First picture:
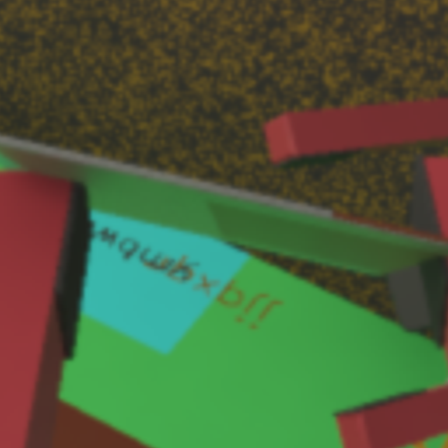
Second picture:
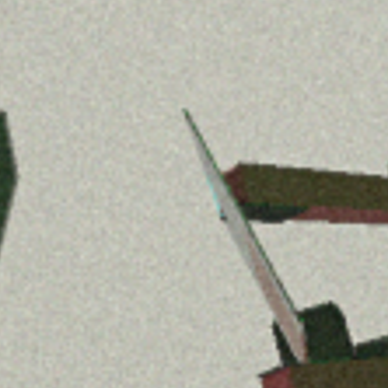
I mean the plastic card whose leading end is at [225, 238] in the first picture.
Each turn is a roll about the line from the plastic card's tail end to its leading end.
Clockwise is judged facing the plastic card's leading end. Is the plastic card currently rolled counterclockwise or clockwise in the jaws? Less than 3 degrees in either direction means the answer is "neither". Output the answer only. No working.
Counterclockwise

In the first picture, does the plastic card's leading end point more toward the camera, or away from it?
Away

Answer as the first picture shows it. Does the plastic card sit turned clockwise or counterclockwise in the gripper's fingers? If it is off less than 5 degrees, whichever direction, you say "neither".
Clockwise
